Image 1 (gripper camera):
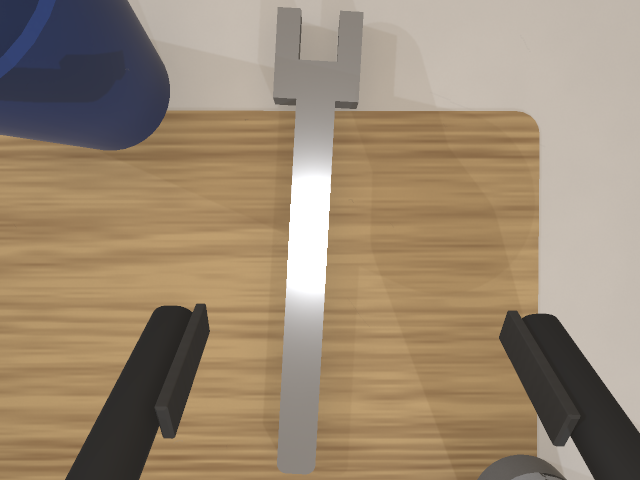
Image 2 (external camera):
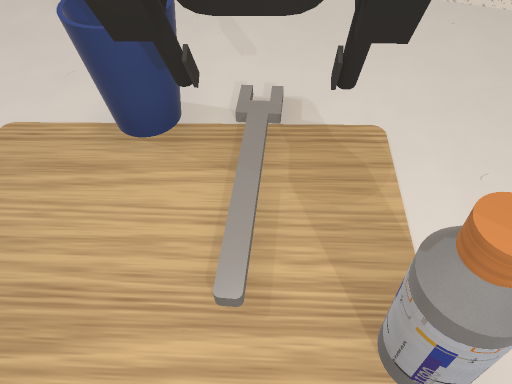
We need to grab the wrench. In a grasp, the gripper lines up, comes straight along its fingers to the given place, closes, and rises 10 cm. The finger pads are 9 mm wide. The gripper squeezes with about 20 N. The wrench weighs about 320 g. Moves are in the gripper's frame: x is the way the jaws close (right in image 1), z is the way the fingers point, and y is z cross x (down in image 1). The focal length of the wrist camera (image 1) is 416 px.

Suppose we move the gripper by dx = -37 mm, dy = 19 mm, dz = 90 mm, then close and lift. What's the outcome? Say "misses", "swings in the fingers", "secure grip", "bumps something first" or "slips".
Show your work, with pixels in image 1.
Open fingertips: [178, 214] and [337, 217]
Their height above the table: 6 mm
Way in: clear.
The fingers overlap it by 7 mm from their tips.
Width at the pads: 17 mm
Once gripped, the pads press on it head-on.
Weight: about 320 g
Center of mass: [309, 222]
The pads can hold that.
Answer: secure grip

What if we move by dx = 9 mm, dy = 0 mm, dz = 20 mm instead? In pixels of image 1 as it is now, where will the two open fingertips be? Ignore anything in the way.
[256, 271] and [508, 277]
